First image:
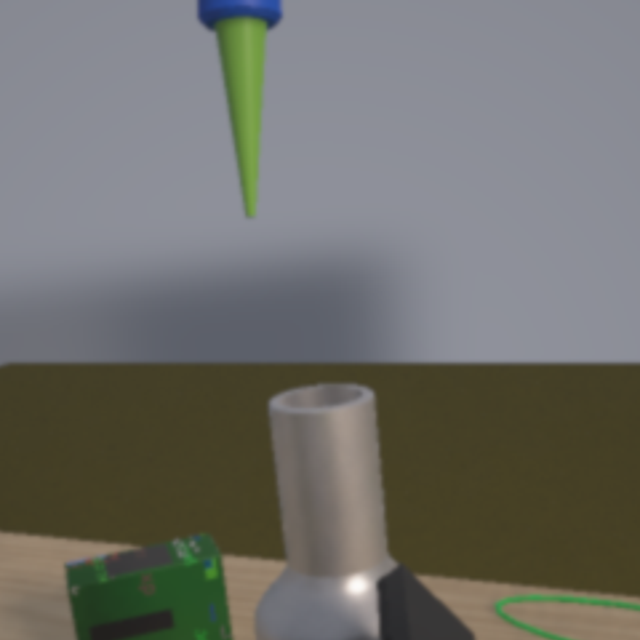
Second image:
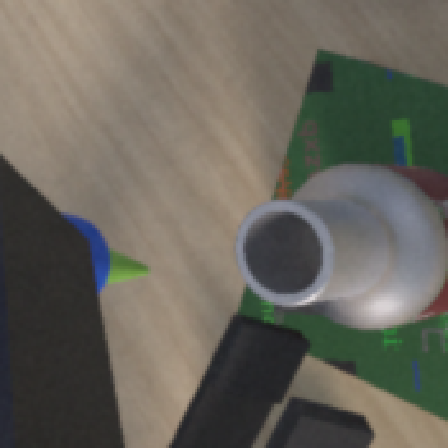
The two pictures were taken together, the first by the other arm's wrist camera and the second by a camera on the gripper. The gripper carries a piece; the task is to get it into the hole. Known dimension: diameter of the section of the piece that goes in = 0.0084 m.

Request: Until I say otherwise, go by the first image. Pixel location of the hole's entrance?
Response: [320, 397]

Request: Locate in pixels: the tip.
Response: [250, 216]

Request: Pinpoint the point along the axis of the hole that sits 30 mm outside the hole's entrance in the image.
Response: [303, 229]

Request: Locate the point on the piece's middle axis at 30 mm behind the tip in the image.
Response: [240, 26]

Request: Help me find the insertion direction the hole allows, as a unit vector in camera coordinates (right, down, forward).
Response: [0.10, 0.96, 0.27]

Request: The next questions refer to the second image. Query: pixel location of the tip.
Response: [145, 270]

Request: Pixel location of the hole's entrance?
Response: [282, 252]

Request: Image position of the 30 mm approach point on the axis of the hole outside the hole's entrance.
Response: [213, 258]

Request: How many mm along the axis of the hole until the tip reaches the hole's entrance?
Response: 33.4 mm

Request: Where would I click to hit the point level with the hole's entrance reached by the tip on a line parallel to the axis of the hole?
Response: [228, 262]

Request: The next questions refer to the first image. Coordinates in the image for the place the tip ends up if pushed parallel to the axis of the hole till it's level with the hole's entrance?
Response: [273, 411]

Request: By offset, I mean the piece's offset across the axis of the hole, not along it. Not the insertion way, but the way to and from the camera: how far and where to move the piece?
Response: 6.8 mm farther from the camera

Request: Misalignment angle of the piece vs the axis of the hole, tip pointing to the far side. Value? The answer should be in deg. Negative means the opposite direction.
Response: -8

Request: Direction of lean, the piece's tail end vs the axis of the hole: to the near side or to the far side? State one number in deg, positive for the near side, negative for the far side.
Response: -8

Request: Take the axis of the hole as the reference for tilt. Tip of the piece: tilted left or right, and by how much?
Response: Left by 3°

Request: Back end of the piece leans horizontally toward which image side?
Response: Right
